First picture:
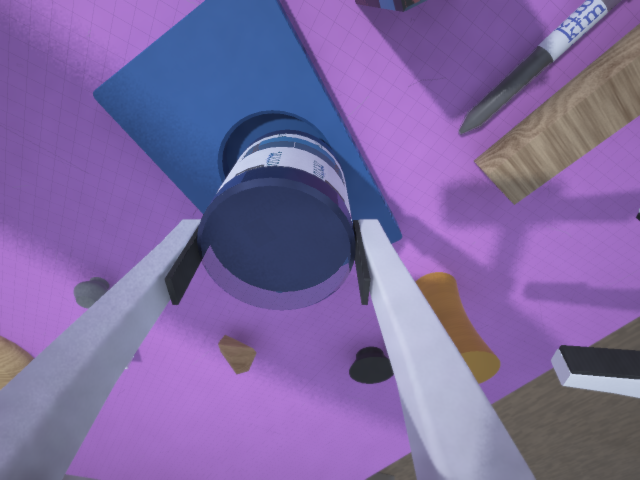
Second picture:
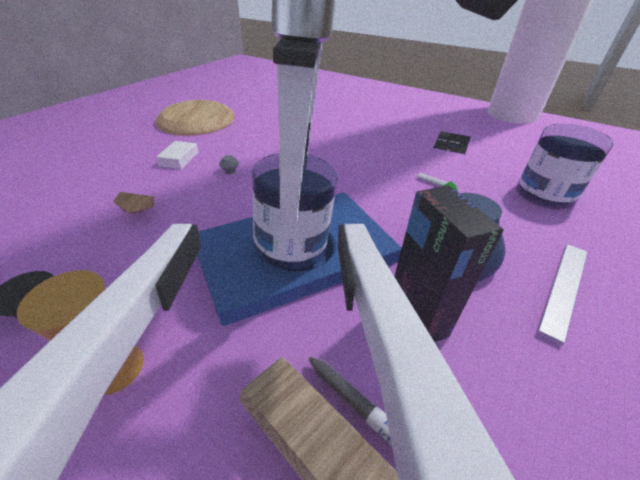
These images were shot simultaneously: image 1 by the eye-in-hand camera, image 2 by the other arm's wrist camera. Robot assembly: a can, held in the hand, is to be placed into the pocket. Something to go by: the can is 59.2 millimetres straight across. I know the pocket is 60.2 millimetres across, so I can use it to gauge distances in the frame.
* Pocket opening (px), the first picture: x=277, y=170
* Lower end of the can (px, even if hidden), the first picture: x=290, y=183
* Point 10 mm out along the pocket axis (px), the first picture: x=275, y=179
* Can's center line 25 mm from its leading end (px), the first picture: x=286, y=203
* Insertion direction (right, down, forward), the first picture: [-0.02, -0.59, 0.81]
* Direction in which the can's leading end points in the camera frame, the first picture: [0.00, -0.53, 0.85]
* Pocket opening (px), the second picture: x=298, y=244
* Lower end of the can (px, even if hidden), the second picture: x=290, y=245
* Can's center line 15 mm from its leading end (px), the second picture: x=291, y=231
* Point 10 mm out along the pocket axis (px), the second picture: x=297, y=235
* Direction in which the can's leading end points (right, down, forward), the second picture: [-0.09, 0.75, 0.65]
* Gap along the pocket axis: 4.0 mm
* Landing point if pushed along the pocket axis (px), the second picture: x=290, y=249
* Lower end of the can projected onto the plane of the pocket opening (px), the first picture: x=290, y=180
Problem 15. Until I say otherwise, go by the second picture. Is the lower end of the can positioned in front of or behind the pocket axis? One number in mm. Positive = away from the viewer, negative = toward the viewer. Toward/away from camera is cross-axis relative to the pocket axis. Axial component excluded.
-6.4
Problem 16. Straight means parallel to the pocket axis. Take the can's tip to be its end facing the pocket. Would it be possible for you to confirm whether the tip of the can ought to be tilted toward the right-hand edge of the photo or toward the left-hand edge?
It ought to be tilted toward the right-hand edge.
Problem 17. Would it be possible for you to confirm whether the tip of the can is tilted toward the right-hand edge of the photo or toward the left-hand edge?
It is tilted toward the left-hand edge.
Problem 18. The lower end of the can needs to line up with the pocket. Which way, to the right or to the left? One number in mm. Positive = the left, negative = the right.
-6.8
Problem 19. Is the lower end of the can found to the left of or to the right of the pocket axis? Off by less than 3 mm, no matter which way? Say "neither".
Left
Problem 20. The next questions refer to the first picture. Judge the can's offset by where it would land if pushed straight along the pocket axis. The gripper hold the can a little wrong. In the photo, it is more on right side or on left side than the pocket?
Right side
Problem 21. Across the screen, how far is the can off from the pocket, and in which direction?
8.2 mm to the right
